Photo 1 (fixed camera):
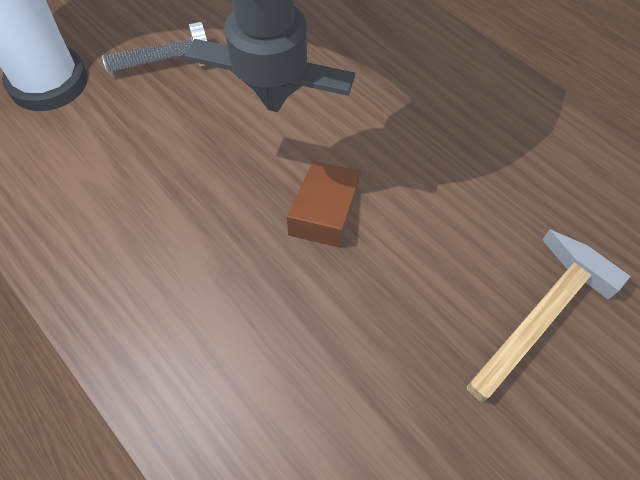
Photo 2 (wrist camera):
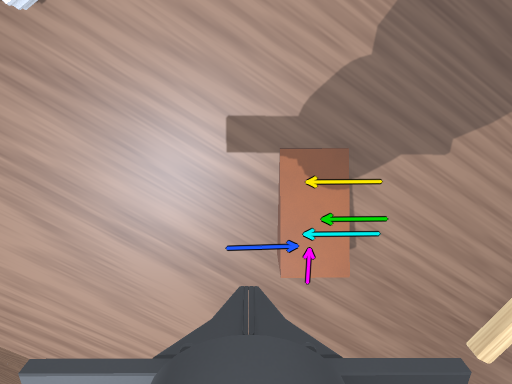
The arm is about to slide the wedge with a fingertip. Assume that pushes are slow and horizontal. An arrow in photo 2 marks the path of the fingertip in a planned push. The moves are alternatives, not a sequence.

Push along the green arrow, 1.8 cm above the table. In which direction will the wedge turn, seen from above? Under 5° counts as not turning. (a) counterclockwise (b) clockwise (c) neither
a

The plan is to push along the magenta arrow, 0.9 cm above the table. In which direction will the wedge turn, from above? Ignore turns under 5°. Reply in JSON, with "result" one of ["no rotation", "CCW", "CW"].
{"result": "no rotation"}
